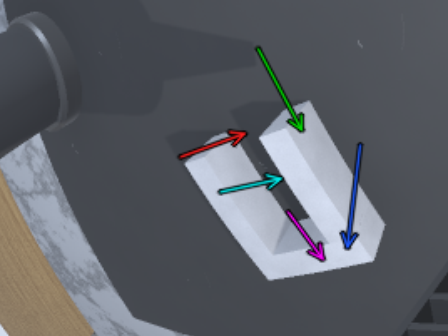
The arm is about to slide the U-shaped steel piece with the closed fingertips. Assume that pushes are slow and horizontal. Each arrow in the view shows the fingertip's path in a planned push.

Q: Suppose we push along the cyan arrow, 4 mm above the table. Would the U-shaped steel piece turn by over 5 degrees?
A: Yes.
